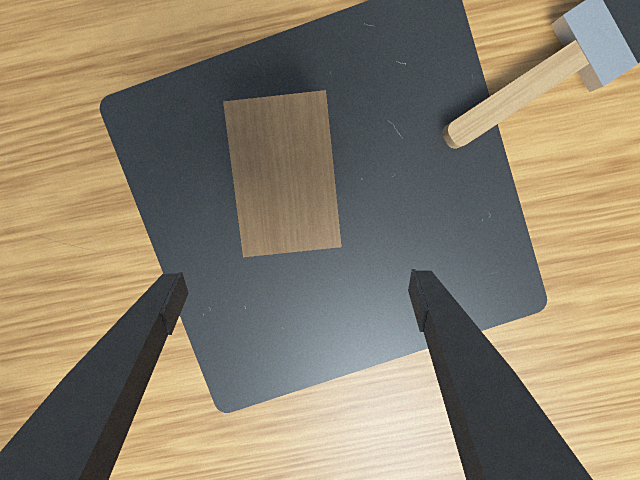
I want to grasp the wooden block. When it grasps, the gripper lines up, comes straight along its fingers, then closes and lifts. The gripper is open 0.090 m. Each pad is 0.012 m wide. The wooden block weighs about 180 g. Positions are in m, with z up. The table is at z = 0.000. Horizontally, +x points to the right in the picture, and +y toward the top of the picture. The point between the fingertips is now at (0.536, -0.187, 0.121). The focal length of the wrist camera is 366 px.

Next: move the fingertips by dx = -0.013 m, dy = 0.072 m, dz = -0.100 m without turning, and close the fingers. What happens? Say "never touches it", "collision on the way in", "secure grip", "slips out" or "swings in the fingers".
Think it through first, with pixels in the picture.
Open fingertips: (217, 141) and (355, 139)
Their height above the table: 0.022 m
Way in: clear.
The fingers overlap it by 0.049 m from their tips.
Width at the pads: 0.057 m
Once gripped, the pads press on it about 5° from head-on.
Weight: about 180 g
Center of mass: (288, 179)
The pads can hold that.
Answer: secure grip
